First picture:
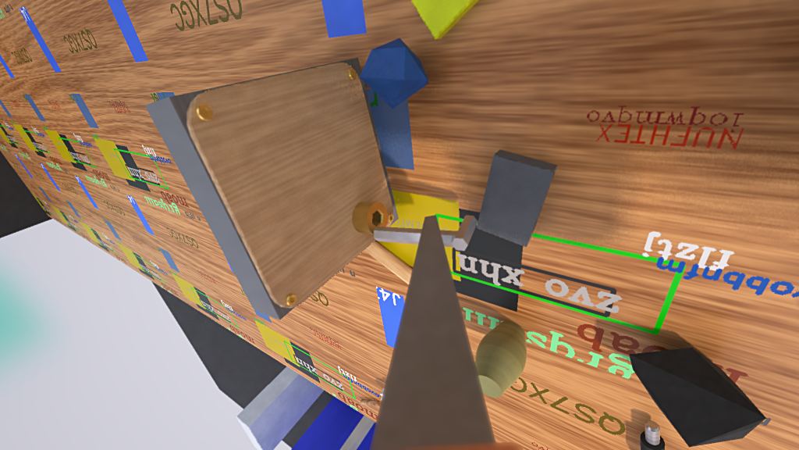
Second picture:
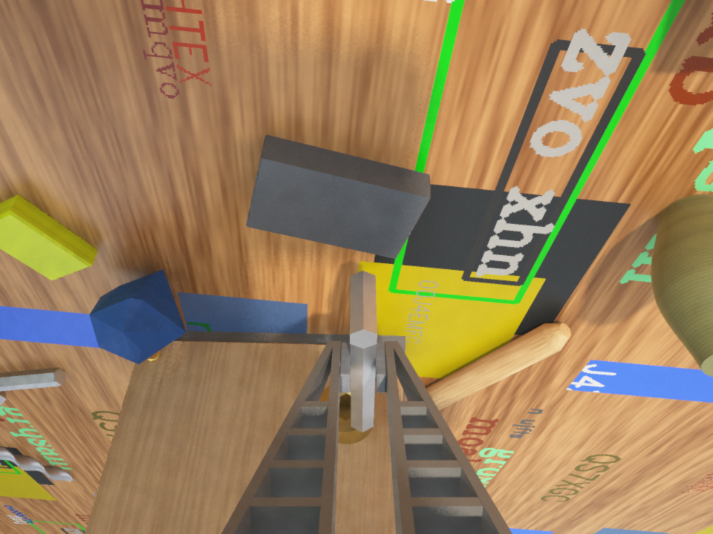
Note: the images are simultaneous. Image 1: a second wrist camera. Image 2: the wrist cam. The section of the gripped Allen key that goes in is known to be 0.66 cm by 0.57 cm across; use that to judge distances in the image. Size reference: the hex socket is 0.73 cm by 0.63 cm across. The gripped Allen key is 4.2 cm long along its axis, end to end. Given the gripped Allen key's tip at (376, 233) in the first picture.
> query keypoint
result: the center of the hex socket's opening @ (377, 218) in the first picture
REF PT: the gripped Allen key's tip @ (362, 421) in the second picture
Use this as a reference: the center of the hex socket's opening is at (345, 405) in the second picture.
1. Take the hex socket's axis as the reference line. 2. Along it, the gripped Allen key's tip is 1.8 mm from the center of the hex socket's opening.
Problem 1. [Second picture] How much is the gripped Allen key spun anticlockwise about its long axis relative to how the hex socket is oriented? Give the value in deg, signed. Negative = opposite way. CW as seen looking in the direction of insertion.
4

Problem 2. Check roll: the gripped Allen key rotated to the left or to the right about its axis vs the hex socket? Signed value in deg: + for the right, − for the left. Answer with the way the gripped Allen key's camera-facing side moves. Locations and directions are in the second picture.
4

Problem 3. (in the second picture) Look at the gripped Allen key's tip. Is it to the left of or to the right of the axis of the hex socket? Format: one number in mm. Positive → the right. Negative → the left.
3.6

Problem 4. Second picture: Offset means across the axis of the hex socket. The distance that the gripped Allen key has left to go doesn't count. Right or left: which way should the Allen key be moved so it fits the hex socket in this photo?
left

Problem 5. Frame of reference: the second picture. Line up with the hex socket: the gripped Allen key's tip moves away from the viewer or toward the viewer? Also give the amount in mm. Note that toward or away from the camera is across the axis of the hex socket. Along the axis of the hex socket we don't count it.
6.1 mm away

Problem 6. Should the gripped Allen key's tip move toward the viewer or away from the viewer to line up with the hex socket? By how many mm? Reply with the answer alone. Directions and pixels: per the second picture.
6.1 mm away

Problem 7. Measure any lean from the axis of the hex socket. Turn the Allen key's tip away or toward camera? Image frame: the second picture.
away

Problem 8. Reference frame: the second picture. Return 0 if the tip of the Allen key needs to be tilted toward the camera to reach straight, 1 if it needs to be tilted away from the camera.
1
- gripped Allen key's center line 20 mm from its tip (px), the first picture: (417, 236)
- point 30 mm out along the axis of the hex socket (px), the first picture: (435, 223)
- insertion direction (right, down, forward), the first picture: [-0.81, -0.08, 0.58]
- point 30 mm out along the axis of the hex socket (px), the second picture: (336, 351)
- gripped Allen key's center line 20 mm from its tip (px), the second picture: (362, 377)
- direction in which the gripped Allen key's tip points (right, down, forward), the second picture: [0.00, 0.70, 0.72]
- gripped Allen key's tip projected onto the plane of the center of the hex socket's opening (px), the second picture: (362, 424)
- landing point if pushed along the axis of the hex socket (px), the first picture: (373, 233)

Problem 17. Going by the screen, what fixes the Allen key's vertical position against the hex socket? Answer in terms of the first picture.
Bring it higher

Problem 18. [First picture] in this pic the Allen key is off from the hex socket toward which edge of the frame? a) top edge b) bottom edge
b
